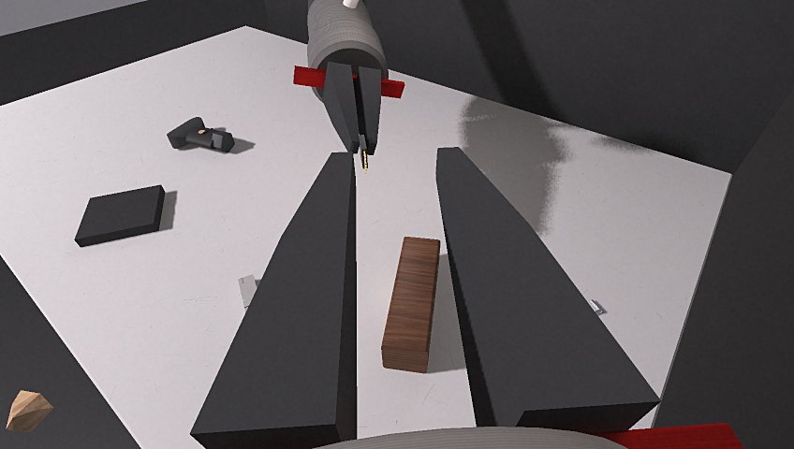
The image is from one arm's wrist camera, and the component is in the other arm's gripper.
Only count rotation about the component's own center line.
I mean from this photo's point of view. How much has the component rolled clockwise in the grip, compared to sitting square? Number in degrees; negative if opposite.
-15
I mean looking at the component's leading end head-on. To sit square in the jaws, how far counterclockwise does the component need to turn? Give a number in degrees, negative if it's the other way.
-15
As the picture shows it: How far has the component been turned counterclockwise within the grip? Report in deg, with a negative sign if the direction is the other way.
15
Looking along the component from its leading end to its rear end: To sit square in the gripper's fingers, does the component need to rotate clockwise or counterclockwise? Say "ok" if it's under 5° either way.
Clockwise
